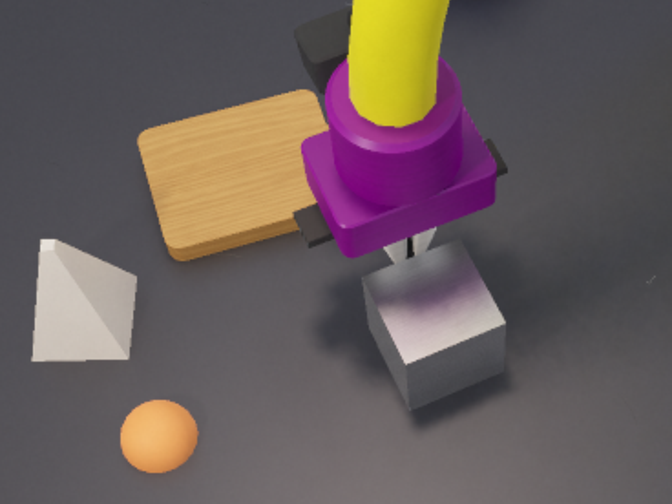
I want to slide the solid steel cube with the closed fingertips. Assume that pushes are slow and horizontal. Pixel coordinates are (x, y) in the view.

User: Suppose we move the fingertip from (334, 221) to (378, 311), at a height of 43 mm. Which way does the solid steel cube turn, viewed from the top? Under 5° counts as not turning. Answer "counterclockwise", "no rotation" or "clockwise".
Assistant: counterclockwise
